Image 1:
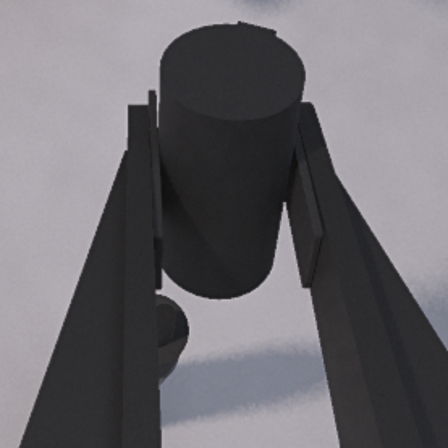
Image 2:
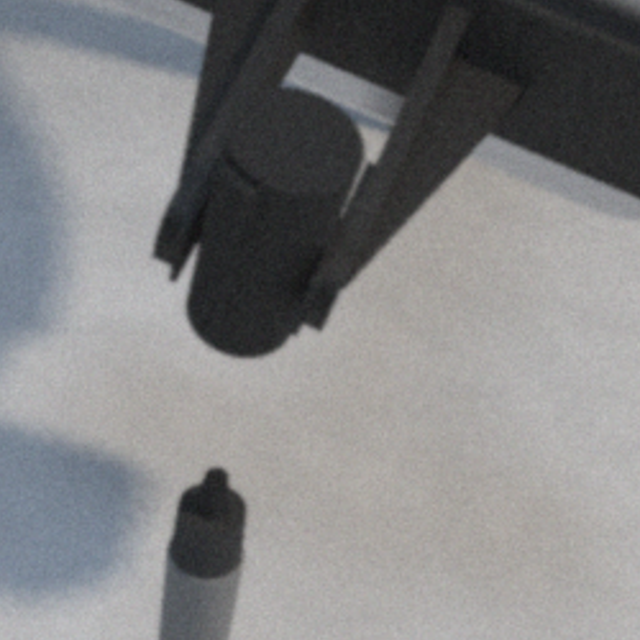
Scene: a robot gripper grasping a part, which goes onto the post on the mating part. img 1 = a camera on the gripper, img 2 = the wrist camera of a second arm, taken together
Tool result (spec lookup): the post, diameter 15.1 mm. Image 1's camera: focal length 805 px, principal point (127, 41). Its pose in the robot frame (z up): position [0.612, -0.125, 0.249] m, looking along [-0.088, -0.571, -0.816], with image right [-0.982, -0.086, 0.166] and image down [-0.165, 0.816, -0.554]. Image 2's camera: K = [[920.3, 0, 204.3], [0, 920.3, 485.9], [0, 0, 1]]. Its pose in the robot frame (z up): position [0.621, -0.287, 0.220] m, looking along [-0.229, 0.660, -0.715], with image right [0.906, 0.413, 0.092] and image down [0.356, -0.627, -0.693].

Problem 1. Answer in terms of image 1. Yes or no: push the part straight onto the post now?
No. Swing the part's upper end 10 degrees right and 16 degrees down in the image, pivoting on its bottom. Then push it straight on.
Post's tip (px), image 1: (165, 315)
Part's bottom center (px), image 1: (215, 248)
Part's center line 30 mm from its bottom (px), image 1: (228, 107)
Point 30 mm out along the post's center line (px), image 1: (203, 264)
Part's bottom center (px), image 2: (240, 312)
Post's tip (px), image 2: (217, 475)
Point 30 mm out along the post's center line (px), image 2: (235, 348)
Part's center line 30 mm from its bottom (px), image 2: (283, 177)
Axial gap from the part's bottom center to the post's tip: 37.2 mm
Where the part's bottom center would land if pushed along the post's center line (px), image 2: (216, 475)
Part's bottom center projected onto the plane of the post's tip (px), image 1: (165, 316)
